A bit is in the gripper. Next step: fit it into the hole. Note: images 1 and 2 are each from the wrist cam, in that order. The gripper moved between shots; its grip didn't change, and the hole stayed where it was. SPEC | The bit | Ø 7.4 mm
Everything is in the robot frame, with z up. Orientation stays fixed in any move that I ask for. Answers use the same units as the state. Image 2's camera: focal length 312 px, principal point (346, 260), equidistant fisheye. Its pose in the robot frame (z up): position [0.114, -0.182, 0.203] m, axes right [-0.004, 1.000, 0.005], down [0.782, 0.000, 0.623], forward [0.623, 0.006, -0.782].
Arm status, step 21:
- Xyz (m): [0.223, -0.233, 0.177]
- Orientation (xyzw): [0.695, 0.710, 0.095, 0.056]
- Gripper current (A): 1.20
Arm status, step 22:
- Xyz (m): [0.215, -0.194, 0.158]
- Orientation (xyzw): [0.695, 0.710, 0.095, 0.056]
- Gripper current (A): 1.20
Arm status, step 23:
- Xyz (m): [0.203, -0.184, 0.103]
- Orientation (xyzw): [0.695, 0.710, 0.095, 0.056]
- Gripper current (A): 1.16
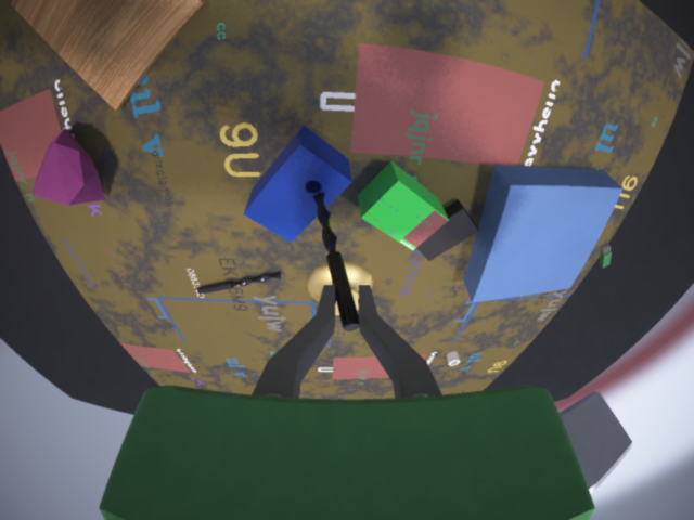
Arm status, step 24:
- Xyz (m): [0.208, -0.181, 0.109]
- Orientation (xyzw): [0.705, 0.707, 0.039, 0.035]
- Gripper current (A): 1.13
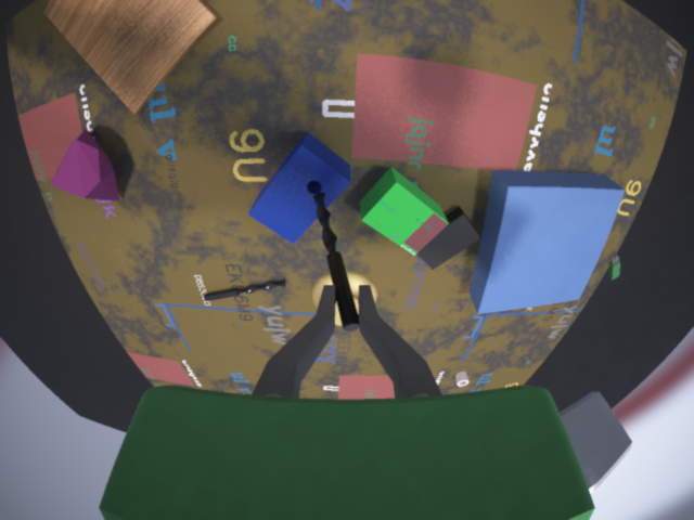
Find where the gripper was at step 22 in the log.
[0.215, -0.194, 0.158]
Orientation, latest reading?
[0.705, 0.707, 0.039, 0.035]
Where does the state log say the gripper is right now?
[0.208, -0.181, 0.109]
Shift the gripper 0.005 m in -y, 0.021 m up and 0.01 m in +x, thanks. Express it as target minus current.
[0.010, -0.005, 0.021]
